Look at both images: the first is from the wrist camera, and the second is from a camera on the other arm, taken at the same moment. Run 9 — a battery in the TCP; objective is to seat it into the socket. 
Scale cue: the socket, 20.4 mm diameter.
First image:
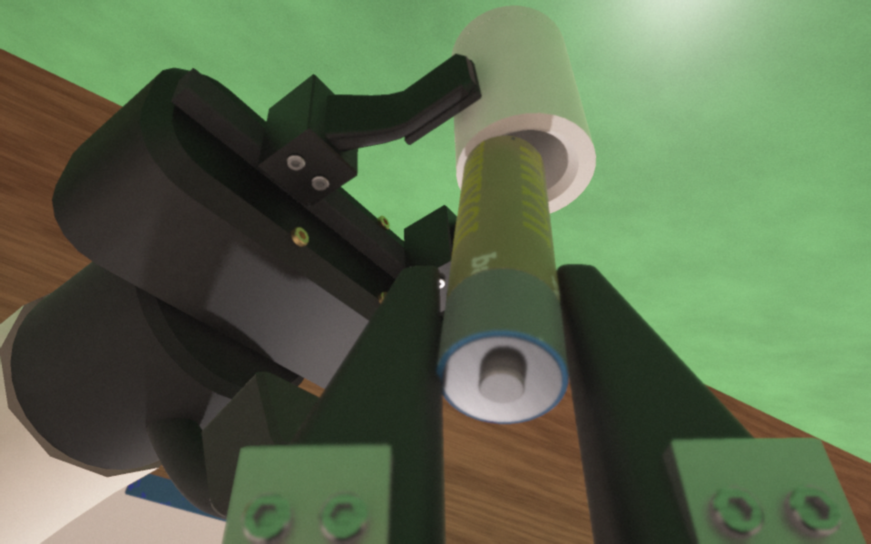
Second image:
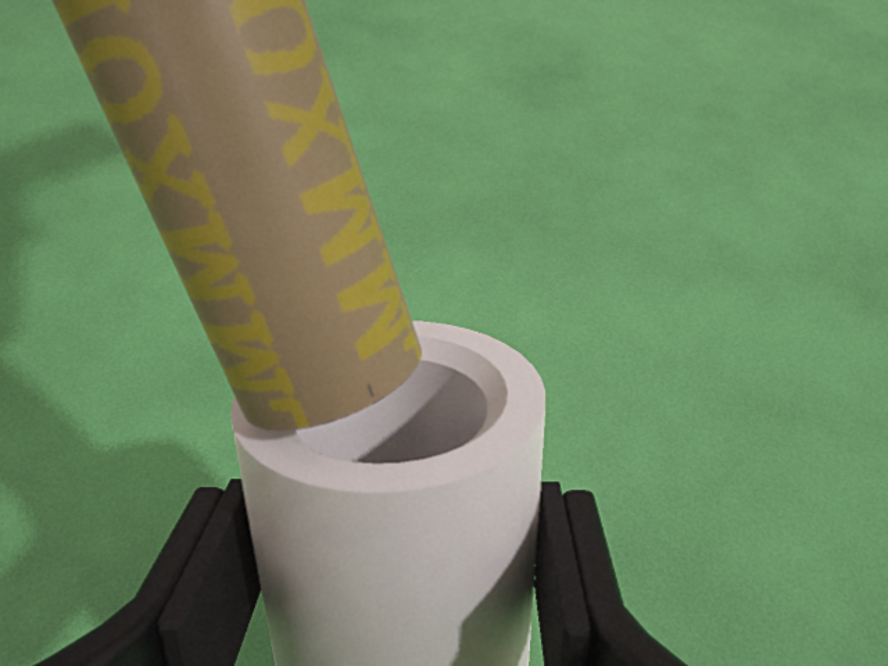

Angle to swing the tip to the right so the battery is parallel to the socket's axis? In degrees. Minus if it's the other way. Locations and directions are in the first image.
-3.0
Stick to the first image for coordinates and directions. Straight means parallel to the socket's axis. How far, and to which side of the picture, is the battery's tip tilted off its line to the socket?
3.0° to the right
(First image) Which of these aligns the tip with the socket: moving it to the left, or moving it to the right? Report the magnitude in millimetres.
5 mm right
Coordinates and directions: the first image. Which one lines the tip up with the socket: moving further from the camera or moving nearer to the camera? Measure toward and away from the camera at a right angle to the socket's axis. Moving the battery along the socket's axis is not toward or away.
further
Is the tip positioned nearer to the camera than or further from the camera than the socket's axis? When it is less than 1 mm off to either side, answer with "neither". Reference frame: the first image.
nearer
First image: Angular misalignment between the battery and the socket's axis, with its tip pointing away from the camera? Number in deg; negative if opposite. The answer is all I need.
15.9
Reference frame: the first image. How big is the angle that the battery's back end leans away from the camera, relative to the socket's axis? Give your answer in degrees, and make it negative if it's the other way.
-15.9
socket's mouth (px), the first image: (525, 170)
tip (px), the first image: (503, 172)
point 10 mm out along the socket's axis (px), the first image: (530, 200)
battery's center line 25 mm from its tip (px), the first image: (503, 230)
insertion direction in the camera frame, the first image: [-0.01, -0.77, 0.63]
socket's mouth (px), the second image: (390, 390)
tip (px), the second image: (334, 380)
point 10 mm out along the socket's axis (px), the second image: (385, 303)
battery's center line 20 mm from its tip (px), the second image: (257, 185)
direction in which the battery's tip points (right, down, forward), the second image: [0.28, 0.88, 0.39]
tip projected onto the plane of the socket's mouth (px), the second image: (336, 407)
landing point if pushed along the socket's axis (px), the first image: (502, 163)
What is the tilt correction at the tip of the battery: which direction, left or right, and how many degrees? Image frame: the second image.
Left, 14.9°
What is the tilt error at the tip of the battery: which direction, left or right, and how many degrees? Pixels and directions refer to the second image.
Right, 14.9°
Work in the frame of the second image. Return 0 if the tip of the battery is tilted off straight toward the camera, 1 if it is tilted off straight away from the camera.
0
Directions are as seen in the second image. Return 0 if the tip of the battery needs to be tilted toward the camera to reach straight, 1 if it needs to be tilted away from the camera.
1
